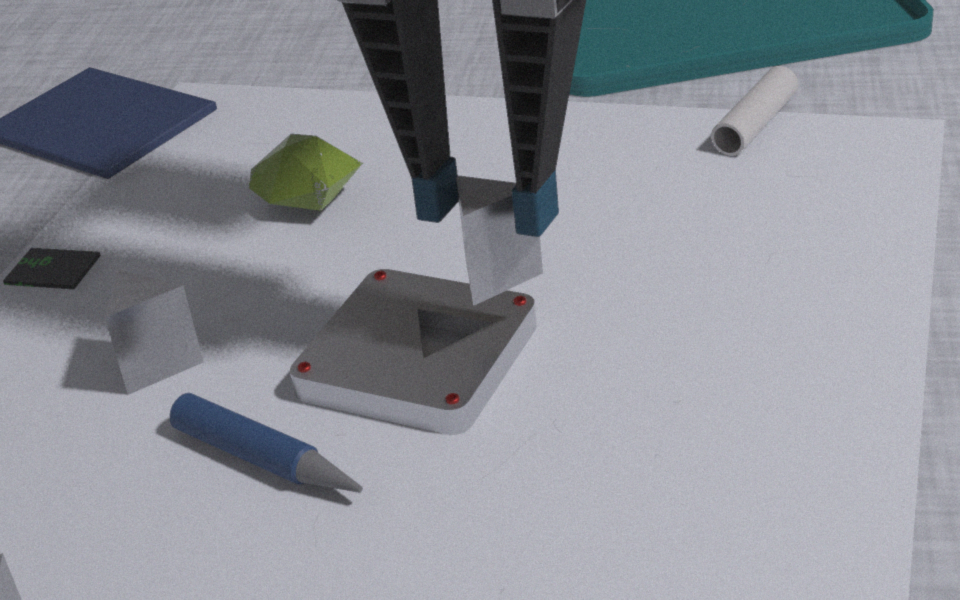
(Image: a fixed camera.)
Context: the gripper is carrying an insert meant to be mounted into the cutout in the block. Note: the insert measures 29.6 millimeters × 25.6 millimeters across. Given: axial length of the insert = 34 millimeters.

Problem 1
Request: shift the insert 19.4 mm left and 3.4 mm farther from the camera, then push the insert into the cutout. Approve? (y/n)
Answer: No. Tilt the insert's upper end 3.2° closer to the camera, pivoting on its bottom. Then make that move, and slide it straight in.
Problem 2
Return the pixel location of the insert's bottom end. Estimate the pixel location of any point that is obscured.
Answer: (494, 279)
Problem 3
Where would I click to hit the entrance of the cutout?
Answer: (444, 329)
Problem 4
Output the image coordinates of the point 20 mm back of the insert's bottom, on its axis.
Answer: (488, 229)
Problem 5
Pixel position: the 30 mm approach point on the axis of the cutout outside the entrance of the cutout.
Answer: (434, 259)
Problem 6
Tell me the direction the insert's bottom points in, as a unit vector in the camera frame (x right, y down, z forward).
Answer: [0.10, 0.84, 0.53]
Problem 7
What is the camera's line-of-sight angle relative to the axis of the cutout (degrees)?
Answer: 53.7
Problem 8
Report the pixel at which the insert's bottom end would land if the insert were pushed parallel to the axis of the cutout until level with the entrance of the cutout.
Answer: (499, 328)
